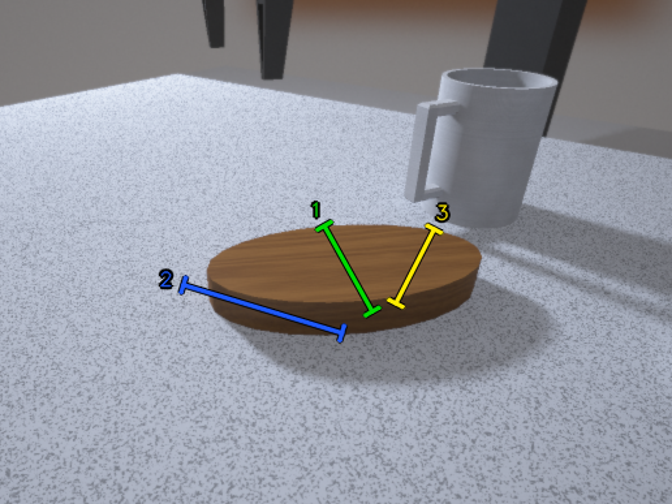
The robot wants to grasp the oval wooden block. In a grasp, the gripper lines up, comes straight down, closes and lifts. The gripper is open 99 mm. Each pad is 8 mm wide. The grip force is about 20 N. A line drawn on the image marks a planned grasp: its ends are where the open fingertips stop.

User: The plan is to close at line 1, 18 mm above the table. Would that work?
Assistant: Yes.
